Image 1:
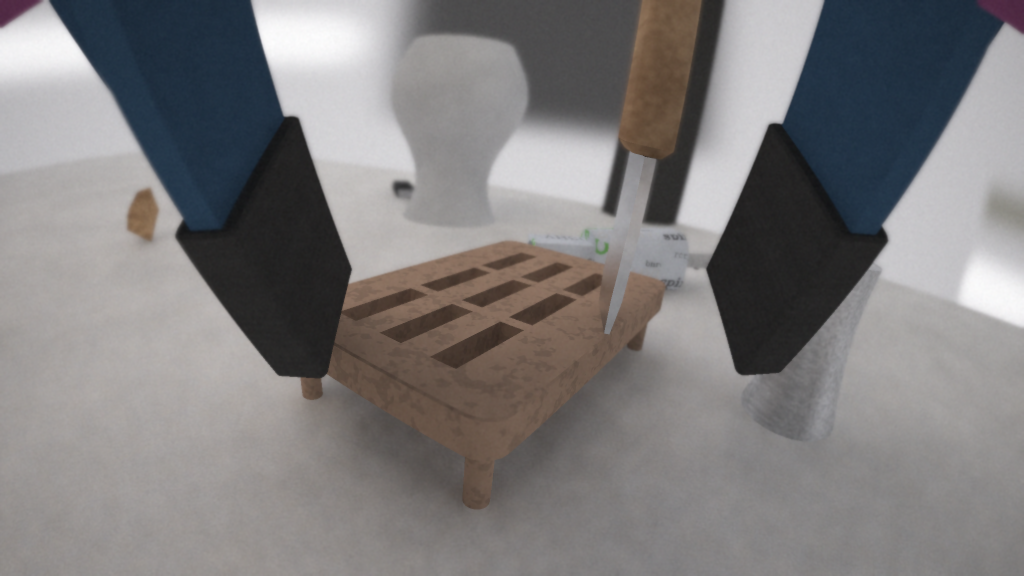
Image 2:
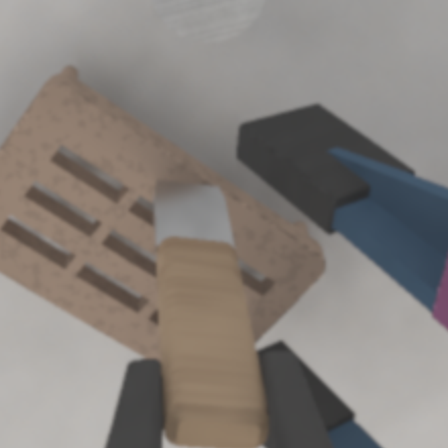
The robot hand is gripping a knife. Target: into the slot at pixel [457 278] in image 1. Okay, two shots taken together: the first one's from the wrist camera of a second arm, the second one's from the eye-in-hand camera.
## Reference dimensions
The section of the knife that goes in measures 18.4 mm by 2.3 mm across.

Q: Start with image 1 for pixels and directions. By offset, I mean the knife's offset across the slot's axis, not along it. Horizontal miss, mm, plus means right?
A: 36.4 mm
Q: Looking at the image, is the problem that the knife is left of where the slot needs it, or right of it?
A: It's right of it.
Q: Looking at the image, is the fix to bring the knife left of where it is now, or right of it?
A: The fix is to bring it left.
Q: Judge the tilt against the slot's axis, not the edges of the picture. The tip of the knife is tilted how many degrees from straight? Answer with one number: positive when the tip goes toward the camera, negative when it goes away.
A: -3°
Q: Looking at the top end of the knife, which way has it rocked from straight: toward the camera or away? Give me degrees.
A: Toward the camera, 3°
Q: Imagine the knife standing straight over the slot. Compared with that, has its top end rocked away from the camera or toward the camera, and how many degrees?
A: Toward the camera, 3 degrees.
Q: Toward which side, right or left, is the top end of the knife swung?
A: right
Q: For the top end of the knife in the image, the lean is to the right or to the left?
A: right
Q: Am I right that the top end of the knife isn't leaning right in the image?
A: No
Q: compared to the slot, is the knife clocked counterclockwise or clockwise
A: counterclockwise
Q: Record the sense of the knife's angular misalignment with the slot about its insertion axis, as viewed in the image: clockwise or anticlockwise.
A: anticlockwise
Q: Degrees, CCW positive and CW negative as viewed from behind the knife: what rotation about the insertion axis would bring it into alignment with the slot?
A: -28°
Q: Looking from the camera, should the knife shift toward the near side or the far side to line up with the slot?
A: Far side
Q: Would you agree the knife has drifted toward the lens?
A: Yes
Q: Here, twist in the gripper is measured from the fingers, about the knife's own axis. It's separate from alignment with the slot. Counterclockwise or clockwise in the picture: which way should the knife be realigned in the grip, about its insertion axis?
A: counterclockwise
